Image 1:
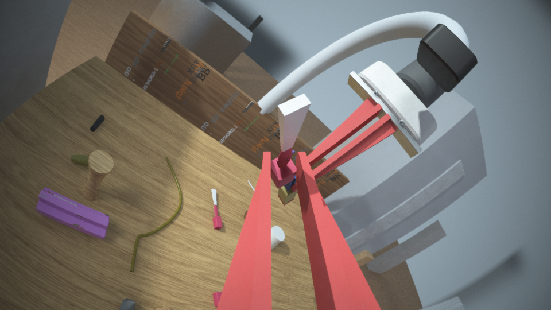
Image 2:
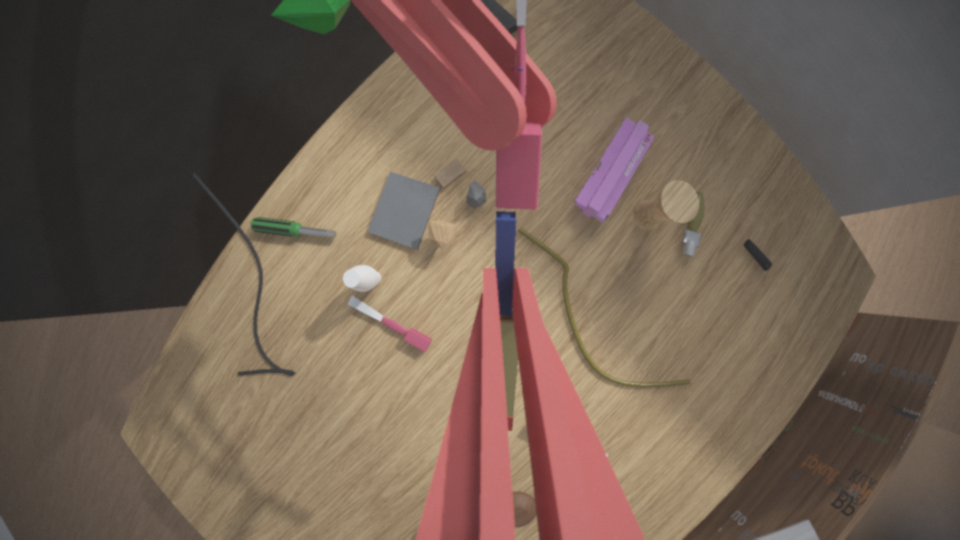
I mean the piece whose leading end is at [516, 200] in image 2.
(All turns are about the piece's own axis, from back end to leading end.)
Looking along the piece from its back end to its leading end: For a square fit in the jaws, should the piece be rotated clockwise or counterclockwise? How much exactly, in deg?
Clockwise, 29°
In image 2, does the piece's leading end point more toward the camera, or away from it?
Away
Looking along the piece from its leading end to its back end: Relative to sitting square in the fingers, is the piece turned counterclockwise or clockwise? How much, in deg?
Clockwise, 29°
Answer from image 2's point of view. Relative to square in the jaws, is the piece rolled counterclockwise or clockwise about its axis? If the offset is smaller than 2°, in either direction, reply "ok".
Counterclockwise
